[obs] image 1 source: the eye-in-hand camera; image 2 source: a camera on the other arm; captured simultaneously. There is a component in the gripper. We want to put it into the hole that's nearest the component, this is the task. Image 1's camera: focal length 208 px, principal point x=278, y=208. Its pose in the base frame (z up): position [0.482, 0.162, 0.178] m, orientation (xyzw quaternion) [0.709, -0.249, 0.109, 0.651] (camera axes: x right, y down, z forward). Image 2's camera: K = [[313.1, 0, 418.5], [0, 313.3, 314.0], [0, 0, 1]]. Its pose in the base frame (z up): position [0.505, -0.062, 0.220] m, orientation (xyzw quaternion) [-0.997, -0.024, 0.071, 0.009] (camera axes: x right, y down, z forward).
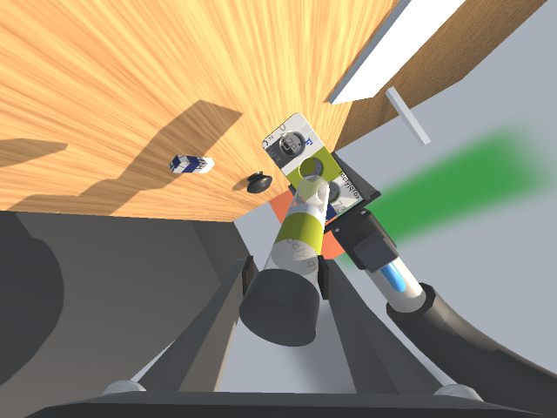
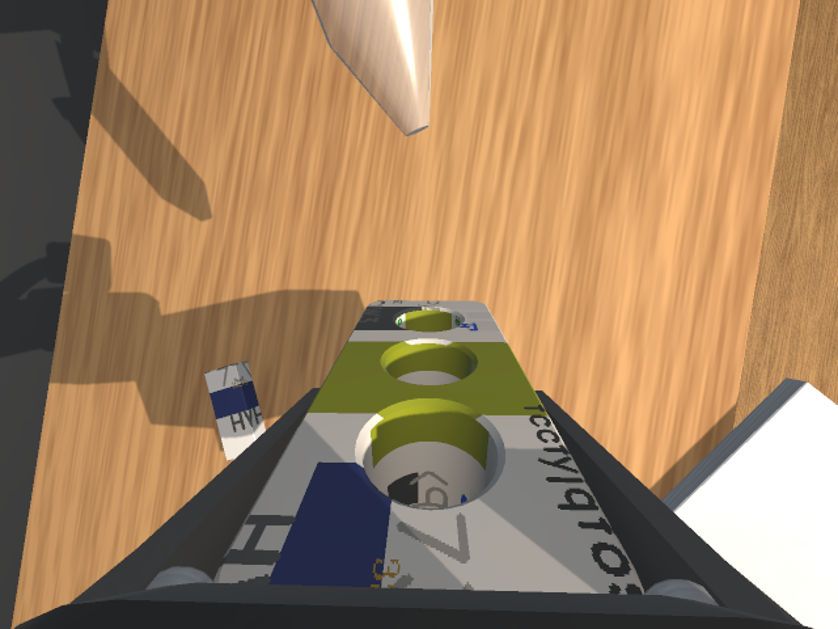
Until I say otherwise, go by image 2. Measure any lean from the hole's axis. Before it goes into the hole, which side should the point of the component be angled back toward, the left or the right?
It should be angled back toward the left.
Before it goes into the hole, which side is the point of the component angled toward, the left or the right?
It's angled toward the right.
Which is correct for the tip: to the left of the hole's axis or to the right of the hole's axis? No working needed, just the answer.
left
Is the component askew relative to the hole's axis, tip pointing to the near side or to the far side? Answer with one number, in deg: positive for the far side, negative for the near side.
+3.5
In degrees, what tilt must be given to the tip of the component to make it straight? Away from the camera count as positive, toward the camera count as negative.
-3.5°
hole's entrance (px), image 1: x=311, y=169
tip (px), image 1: x=316, y=178
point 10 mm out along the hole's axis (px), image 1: x=312, y=170
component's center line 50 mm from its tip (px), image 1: x=308, y=209
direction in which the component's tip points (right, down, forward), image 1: [0.26, -0.52, 0.81]
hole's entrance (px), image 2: x=428, y=358
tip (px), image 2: x=417, y=131
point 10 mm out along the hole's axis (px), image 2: x=429, y=327
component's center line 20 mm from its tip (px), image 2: x=382, y=28
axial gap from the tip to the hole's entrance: 59.4 mm
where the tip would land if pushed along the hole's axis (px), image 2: x=418, y=357
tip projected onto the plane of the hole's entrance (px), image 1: x=308, y=170
